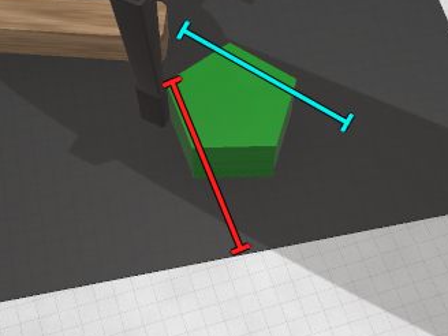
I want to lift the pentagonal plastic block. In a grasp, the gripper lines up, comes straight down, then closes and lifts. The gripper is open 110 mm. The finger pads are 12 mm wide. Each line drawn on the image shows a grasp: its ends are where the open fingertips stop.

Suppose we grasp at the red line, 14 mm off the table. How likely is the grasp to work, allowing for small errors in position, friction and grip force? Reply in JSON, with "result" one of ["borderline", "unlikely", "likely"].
{"result": "likely"}
